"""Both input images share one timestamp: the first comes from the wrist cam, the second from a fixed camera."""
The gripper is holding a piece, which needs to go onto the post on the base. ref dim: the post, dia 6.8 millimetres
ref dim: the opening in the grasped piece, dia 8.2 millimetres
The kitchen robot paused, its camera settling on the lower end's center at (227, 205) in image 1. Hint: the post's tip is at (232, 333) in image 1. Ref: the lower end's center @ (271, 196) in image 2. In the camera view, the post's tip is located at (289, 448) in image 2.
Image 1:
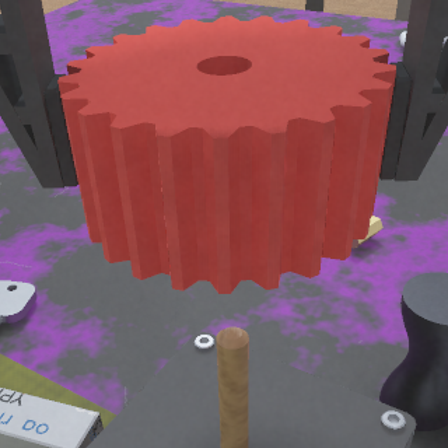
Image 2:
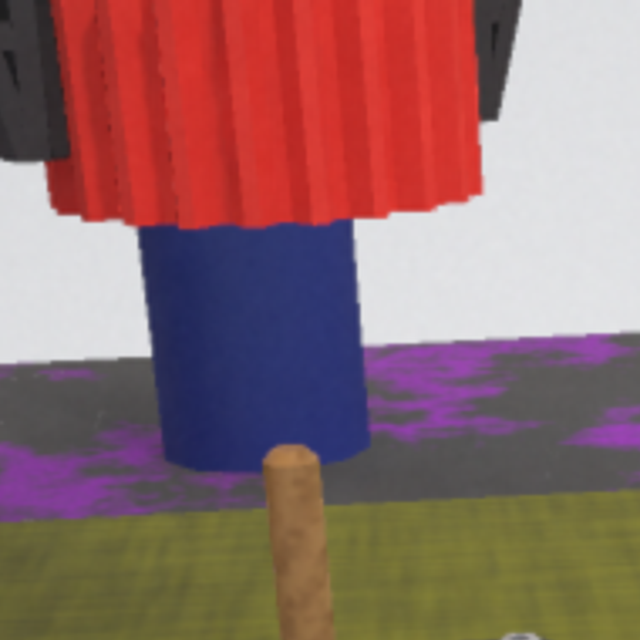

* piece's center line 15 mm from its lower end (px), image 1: (225, 122)
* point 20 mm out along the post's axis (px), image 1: (230, 252)
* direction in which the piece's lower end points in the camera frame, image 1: [0.05, 0.74, 0.67]
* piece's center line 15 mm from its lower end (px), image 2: (257, 59)
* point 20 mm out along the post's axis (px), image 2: (273, 281)
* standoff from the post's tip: 29.6 mm
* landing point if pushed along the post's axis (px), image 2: (295, 448)
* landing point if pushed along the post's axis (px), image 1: (230, 331)
